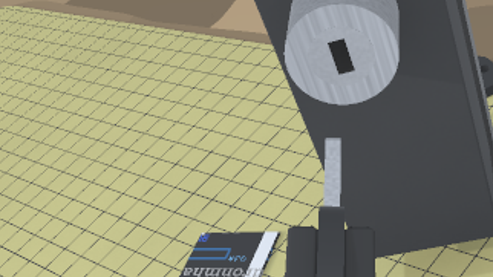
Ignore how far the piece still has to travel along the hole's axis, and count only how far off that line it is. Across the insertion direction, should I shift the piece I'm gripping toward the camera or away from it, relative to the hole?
I should shift it away from the camera.
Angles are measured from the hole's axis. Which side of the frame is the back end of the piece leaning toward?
Right
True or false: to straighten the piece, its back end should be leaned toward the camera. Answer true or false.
true
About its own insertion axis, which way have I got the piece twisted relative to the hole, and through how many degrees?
Clockwise, through 18 degrees.
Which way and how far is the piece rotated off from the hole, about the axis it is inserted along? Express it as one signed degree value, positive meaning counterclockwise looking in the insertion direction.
-18°
